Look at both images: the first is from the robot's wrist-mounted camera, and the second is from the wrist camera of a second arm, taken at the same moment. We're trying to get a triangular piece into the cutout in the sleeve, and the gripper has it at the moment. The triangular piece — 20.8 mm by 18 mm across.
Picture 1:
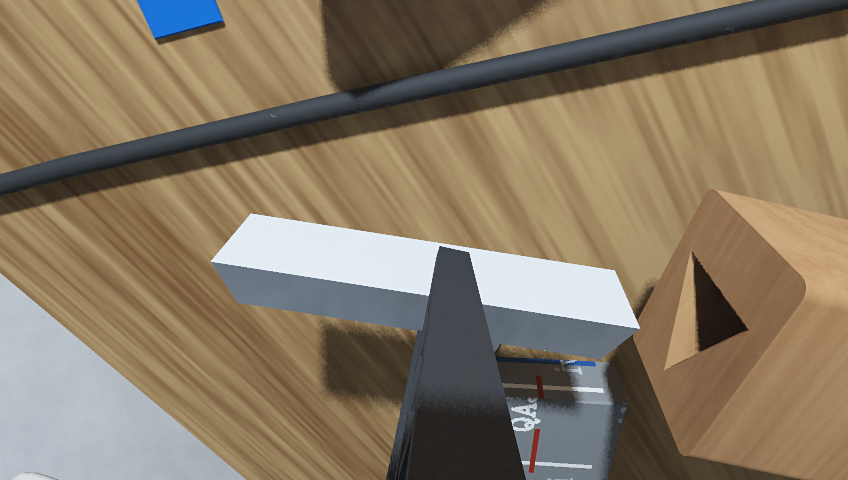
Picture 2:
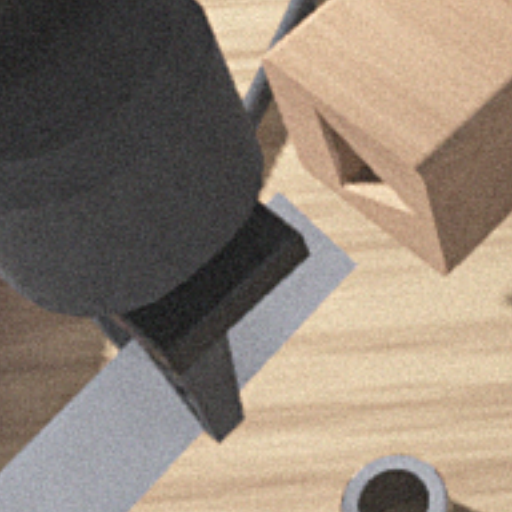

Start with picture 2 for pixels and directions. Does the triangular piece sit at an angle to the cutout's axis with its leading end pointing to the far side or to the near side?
Far side

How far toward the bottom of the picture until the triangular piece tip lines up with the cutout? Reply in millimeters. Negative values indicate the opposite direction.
-3.4

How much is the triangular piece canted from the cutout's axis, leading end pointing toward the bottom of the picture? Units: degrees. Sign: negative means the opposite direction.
-3

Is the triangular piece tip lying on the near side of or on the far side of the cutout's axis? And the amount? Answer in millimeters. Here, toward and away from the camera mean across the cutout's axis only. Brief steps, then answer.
Picture 2: leading end at [312, 234], cutout at [356, 170]
Picture 1: leading end at [617, 319], cutout at [697, 315]
Let g be the gap along the axis, d the offset away from picture 2's camera, and s the offset downward in picture 2
s ≈ 3.4 mm
In picture 2 it looks 14.8 mm out along the axis: 0.96 g + 0.29 d = 14.8
In picture 1 it looks 4.5 mm across the axis (down is positive): -0.89 d + 0.45 s = 4.5
Solving: g = 16.4 mm, d = -3.3 mm
Answer: 3.3 mm to the near side

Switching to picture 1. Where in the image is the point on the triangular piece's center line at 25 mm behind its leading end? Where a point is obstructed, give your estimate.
[504, 301]

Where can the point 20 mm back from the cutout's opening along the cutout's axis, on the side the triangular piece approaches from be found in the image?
[608, 296]

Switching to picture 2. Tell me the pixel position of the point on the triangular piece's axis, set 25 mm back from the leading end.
[224, 326]

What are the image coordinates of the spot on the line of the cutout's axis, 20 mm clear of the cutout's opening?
[284, 235]

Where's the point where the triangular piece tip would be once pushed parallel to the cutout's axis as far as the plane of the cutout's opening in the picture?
[371, 179]

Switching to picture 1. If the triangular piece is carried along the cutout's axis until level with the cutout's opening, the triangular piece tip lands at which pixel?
[689, 334]
